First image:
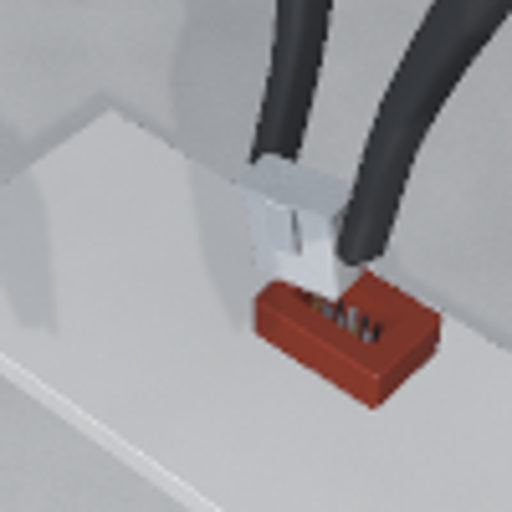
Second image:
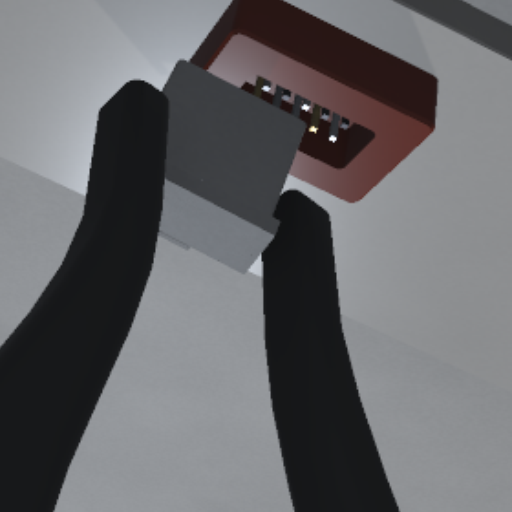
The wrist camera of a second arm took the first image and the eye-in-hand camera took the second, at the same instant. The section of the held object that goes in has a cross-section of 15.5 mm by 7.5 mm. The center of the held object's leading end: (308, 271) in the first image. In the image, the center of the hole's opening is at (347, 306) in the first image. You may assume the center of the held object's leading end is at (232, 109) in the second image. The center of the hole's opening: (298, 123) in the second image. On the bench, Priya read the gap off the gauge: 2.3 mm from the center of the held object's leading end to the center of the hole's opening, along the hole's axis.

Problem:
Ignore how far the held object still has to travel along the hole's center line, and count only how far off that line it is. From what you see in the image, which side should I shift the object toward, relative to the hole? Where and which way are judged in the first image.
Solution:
The right
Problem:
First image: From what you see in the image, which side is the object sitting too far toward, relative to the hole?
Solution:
The left
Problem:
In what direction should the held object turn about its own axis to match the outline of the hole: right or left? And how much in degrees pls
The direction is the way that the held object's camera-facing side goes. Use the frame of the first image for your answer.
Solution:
Left, 5°
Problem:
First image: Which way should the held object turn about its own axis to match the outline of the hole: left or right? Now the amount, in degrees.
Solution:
Left, 5°
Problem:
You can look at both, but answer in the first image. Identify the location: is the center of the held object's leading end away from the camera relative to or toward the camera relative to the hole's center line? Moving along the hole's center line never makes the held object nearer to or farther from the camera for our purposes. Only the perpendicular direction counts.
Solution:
Away
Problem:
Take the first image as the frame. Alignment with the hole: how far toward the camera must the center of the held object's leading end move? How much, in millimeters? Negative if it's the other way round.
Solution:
4.6
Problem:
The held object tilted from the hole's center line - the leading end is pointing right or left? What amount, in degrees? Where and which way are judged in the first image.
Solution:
Right, 7°
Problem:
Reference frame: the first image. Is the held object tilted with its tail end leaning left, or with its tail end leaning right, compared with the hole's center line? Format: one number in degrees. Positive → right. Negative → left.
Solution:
-7
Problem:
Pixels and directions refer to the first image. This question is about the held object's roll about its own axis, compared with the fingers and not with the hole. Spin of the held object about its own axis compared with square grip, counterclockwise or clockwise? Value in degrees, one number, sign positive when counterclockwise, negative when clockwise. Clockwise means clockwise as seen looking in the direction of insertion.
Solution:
19
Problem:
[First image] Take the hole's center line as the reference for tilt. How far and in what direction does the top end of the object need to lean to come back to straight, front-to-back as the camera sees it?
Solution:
3° toward the camera
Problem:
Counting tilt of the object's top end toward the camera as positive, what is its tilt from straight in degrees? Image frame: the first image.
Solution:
-3°
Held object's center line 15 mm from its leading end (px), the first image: (298, 192)
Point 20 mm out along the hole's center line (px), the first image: (354, 205)
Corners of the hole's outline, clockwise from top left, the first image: (292, 295), (324, 268), (403, 317), (372, 345)
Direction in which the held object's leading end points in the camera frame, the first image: [0.10, 0.57, 0.81]
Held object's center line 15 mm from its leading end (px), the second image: (188, 207)
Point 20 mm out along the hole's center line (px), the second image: (272, 265)
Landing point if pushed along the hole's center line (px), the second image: (235, 94)
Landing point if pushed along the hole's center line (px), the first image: (308, 282)
